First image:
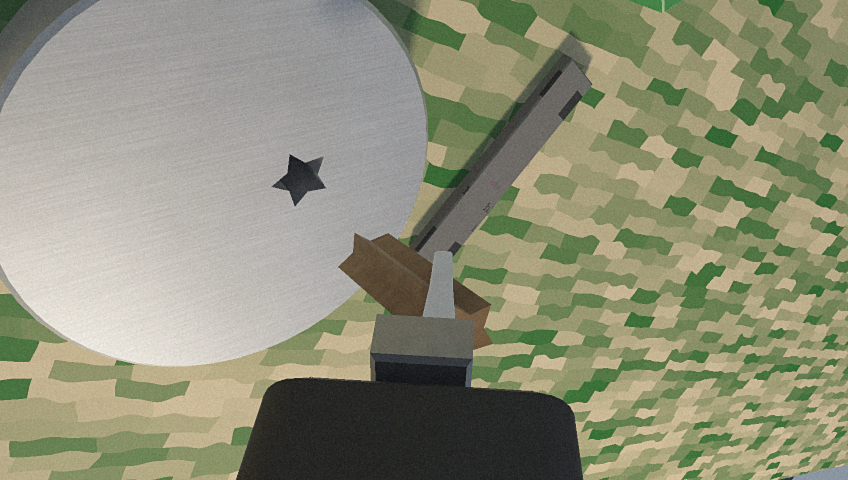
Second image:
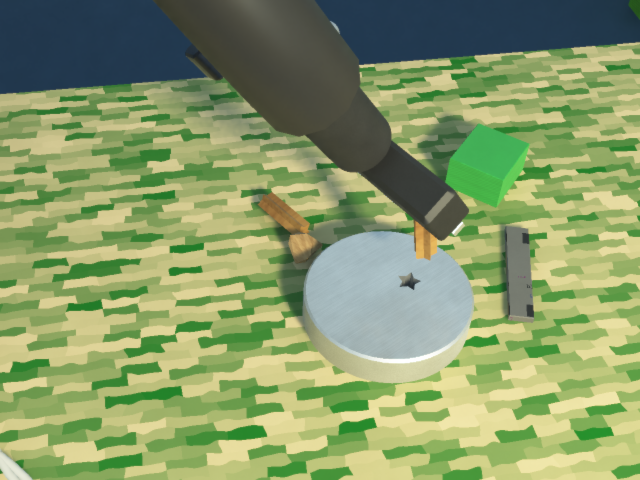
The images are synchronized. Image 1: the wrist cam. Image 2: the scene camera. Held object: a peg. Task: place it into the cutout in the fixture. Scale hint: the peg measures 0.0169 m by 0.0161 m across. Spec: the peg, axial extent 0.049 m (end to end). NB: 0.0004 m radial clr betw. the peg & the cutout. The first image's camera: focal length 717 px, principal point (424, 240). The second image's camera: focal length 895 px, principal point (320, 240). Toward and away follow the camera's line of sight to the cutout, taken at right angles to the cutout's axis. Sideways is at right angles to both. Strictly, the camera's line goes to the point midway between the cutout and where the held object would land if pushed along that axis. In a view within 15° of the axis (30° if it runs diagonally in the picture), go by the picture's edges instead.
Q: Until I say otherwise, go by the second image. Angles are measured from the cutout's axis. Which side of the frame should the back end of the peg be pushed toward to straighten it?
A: Right
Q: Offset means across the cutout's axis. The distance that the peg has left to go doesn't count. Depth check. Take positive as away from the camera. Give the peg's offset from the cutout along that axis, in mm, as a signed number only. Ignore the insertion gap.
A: -2.2
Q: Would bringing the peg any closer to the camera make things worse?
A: Yes
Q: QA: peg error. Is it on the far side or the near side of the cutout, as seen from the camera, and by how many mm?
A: Near side, 2.2 mm
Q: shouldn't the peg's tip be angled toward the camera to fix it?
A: no
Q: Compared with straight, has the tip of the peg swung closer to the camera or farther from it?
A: closer
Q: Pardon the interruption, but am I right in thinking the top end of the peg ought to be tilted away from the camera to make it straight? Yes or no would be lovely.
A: No
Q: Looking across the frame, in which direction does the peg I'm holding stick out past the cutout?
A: To the right.
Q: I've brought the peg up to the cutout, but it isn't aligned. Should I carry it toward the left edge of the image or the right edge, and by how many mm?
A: The left edge, 8.2 mm
